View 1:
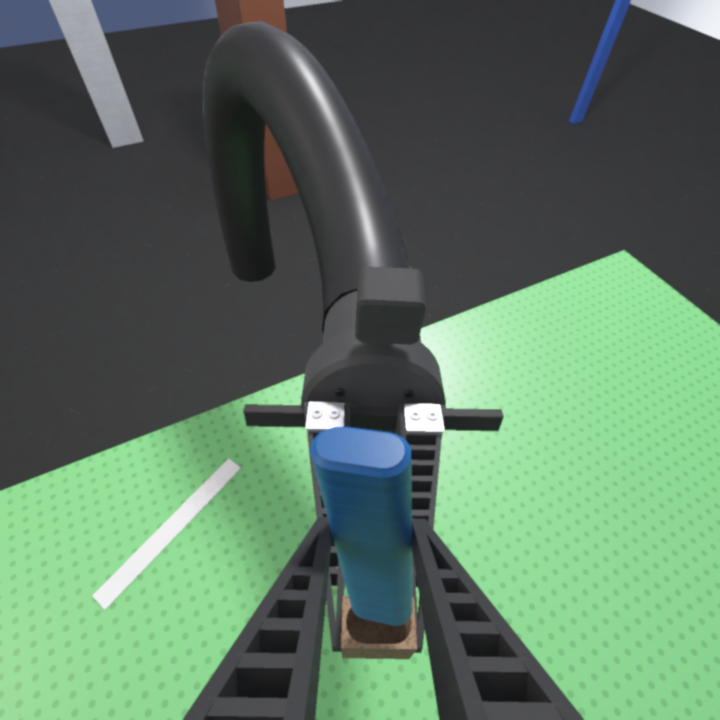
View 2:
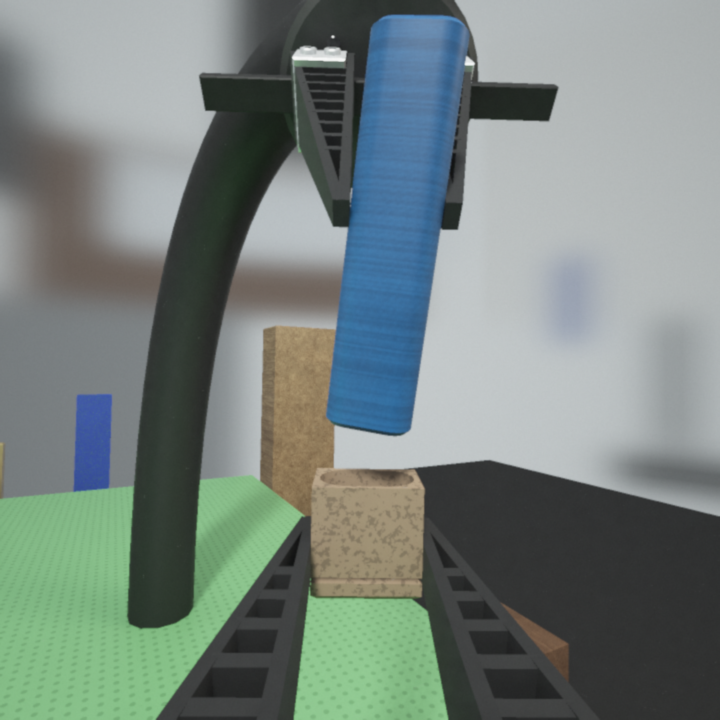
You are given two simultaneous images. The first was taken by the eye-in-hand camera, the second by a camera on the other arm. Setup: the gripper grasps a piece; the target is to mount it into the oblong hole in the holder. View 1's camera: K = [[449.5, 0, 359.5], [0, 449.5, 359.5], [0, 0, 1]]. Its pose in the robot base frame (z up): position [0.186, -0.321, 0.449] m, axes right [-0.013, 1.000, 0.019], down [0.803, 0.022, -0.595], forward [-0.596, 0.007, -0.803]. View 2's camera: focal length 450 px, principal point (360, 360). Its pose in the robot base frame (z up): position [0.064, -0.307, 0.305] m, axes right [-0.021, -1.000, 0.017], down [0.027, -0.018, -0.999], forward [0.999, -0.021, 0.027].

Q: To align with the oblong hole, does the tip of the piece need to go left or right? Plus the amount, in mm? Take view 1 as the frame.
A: Left, 0.3 mm
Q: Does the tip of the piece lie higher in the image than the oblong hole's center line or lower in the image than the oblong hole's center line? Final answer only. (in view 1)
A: Higher
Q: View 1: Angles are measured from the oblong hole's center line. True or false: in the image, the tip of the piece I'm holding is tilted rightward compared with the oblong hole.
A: True
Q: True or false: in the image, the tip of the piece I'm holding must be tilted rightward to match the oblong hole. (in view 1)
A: False
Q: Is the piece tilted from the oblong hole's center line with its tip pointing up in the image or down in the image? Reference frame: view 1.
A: Down
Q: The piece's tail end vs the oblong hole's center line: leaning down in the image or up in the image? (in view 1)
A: Up
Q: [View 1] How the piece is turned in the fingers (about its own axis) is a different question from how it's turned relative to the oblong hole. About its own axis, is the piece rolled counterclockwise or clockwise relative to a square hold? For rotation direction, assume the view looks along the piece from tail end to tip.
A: Clockwise
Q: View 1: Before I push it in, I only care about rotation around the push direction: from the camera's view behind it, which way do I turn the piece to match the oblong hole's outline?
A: Counterclockwise
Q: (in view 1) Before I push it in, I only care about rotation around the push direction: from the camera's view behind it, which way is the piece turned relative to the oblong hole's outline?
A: Clockwise
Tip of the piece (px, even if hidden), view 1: (381, 605)
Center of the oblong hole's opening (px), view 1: (378, 621)
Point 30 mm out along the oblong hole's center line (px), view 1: (384, 599)
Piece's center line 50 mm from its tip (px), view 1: (370, 527)
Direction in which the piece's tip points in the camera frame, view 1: [0.08, 0.73, 0.68]
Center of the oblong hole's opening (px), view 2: (367, 477)
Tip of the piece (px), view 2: (367, 426)
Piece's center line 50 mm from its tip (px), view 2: (398, 193)
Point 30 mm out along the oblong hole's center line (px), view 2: (369, 346)
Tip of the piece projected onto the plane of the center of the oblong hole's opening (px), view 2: (366, 480)
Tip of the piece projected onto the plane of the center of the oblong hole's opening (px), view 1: (379, 614)
